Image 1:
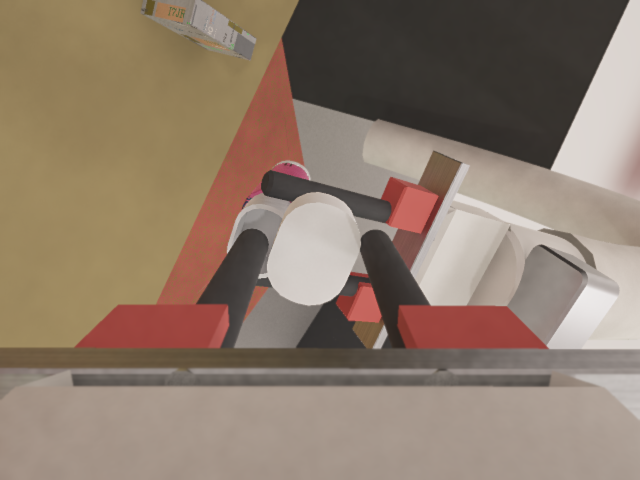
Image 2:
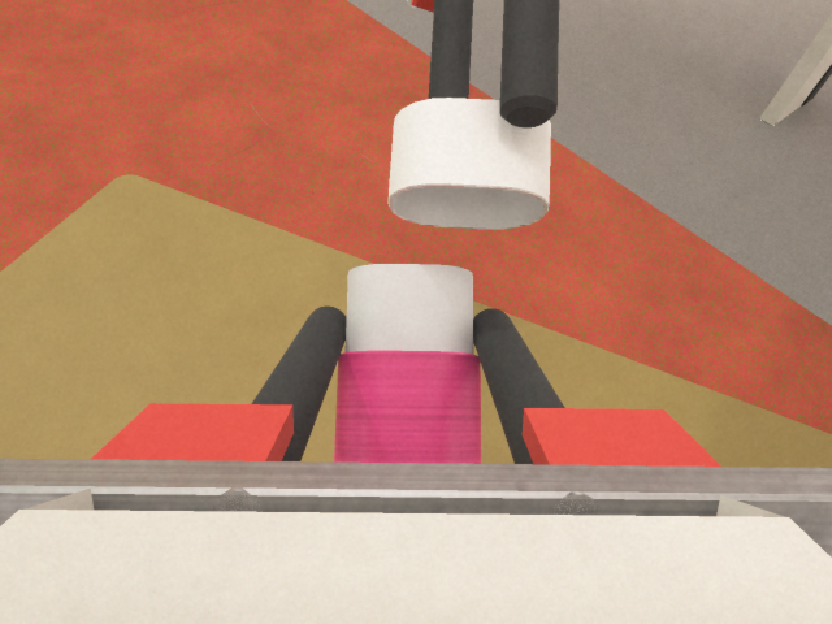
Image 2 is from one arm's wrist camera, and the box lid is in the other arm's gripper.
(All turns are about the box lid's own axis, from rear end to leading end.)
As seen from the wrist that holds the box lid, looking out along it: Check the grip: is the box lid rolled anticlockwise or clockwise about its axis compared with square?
Clockwise
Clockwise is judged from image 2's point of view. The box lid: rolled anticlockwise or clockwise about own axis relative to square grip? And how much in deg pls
Anticlockwise, 22 deg
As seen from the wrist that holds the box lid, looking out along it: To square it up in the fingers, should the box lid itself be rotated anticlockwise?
Yes
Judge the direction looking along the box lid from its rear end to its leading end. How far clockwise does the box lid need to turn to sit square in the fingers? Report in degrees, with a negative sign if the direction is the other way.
-22
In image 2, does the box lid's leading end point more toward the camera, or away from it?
Toward
